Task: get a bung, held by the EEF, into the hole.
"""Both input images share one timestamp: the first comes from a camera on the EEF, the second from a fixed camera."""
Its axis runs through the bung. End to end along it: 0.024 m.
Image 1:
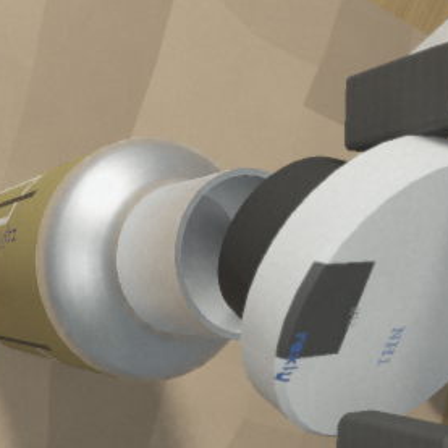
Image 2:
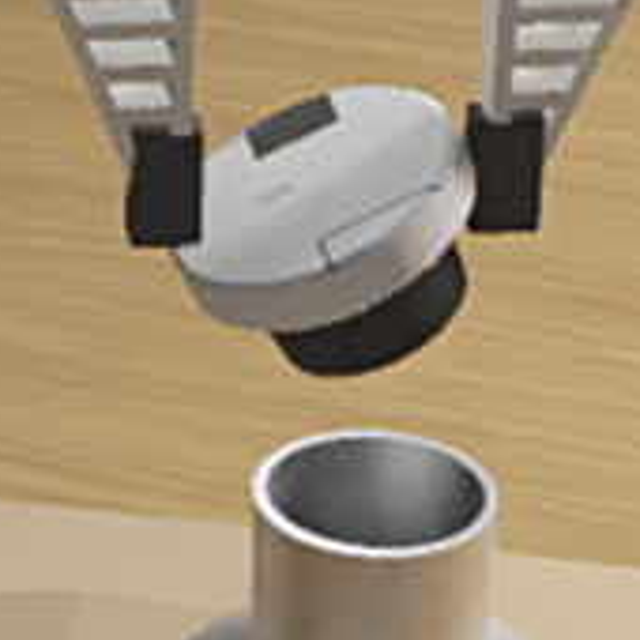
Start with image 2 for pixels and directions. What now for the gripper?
Swing the bung's rear end 24 degrees right and 10 degrees farther from the camera, pivoting on its leading end. Move the bung 1.4 mm right and 10.2 mm closer to the camera. Then push it straight in.
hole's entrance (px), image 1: [249, 255]
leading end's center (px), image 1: [292, 243]
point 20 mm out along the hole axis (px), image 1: [321, 250]
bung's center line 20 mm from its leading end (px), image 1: [387, 297]
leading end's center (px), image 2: [373, 309]
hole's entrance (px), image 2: [375, 491]
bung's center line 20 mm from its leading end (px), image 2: [319, 205]
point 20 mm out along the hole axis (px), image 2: [380, 369]
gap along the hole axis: 24.2 mm
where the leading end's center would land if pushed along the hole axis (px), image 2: [367, 455]
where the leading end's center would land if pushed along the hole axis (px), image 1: [206, 250]

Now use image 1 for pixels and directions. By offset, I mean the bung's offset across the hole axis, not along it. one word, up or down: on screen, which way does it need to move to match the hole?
down

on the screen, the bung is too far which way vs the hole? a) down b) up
b
